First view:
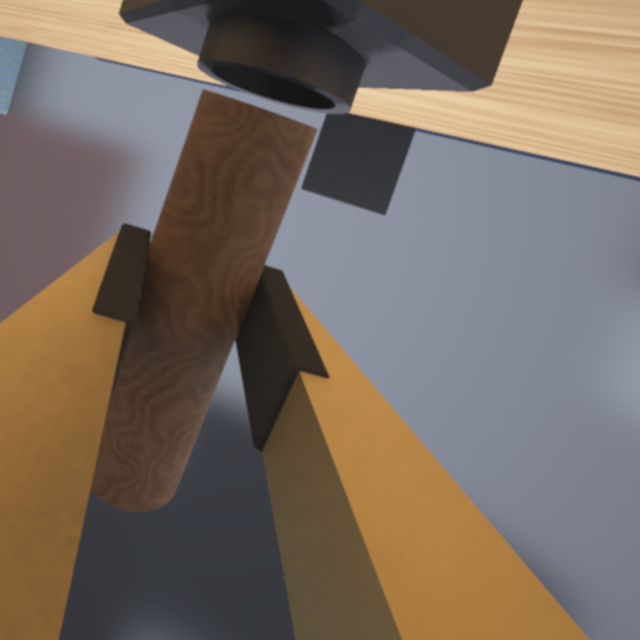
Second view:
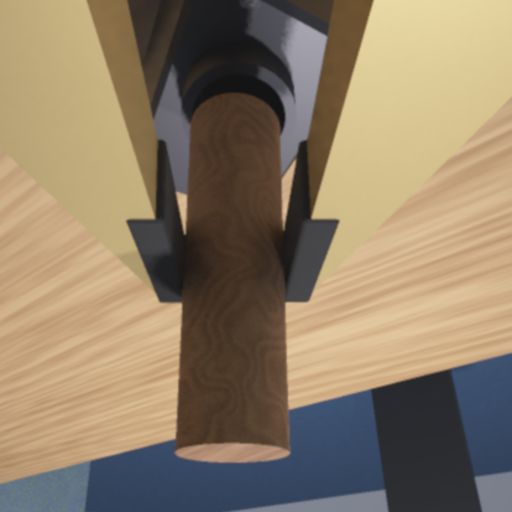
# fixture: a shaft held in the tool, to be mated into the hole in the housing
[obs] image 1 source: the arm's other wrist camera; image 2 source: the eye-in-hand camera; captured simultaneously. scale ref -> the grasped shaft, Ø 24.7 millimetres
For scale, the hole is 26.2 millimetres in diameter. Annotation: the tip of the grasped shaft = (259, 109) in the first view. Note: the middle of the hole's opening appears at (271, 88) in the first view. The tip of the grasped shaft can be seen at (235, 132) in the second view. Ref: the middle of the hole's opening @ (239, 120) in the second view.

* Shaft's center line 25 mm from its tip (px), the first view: (218, 222)
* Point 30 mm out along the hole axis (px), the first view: (226, 228)
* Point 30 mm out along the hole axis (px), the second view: (240, 201)
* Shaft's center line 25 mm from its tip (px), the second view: (234, 208)
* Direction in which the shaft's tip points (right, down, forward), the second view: [-0.01, -0.95, 0.32]
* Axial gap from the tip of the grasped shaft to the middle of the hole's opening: 4.7 mm
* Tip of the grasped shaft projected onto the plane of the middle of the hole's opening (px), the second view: (235, 120)
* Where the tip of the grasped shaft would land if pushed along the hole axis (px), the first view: (266, 87)
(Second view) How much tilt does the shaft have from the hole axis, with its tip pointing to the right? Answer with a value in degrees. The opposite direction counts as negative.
1
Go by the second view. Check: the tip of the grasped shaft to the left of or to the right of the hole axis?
Left
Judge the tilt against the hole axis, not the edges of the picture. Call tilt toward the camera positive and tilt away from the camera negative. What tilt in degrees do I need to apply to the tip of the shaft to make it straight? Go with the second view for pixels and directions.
-6°
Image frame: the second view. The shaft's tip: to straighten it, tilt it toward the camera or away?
Away, by 6°.
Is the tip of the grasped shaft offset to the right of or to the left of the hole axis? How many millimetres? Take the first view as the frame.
1.1 mm left
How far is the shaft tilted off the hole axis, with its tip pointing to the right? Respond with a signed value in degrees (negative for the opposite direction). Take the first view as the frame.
2
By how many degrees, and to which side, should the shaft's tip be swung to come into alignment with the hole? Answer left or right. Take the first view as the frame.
2 degrees, left
